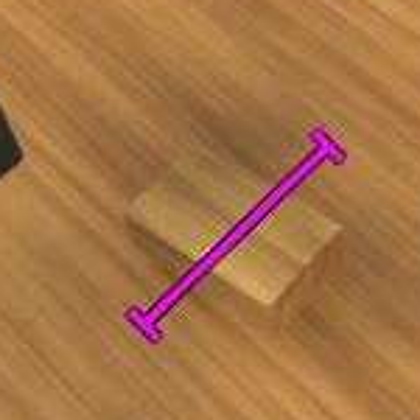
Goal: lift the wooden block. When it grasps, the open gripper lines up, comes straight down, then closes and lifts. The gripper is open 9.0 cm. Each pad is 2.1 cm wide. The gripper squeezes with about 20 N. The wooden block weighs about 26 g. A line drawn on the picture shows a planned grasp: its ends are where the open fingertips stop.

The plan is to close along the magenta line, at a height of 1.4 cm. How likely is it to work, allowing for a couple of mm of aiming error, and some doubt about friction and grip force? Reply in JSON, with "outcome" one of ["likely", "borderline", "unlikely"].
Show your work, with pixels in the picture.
Open fingertips: (143, 324) and (328, 145)
Way in: clear.
The fingers overlap it by 0.4 cm from their tips.
Width at the pads: 3.6 cm
Once gripped, the pads press on it head-on.
Weight: about 26 g
Center of mass: (235, 236), 0.3 cm horizontally from the middle of where it's gripped
The pads can hold that.
Answer: {"outcome": "likely"}
